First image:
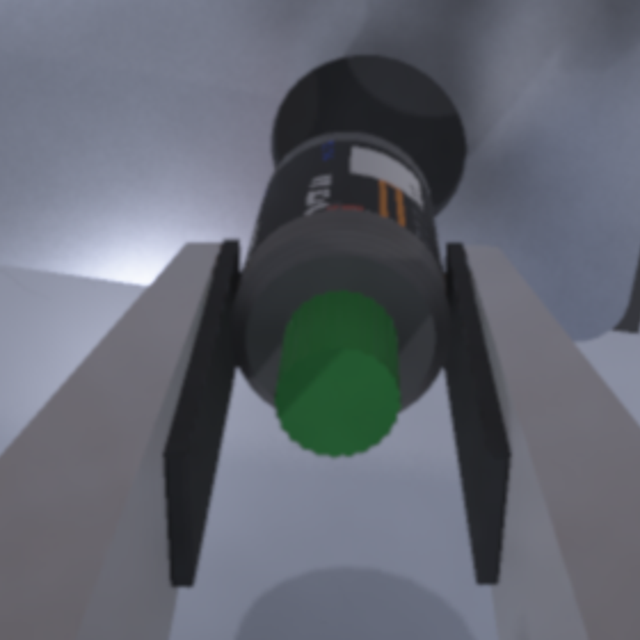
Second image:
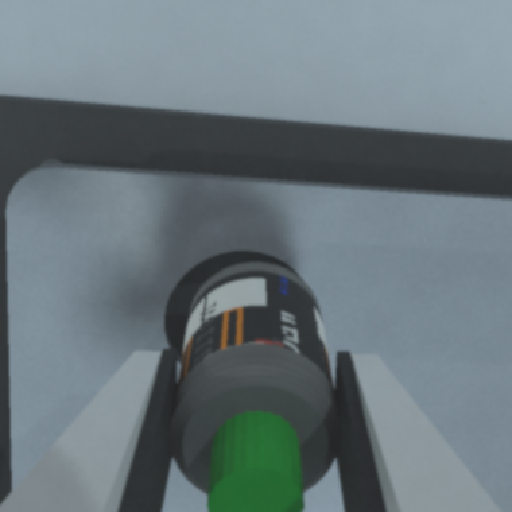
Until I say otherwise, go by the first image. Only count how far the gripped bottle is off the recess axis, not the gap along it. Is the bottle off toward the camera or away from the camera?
away from the camera
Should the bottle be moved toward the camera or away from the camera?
toward the camera
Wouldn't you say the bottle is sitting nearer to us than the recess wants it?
No
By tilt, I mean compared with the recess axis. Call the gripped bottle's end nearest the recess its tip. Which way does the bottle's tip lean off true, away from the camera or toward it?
Away
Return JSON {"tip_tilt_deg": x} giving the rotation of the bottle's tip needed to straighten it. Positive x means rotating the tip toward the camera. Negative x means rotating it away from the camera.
{"tip_tilt_deg": 4}
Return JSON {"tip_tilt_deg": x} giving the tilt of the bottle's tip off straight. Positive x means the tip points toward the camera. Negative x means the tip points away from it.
{"tip_tilt_deg": -4}
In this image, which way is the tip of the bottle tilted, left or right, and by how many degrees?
Left, 5 degrees
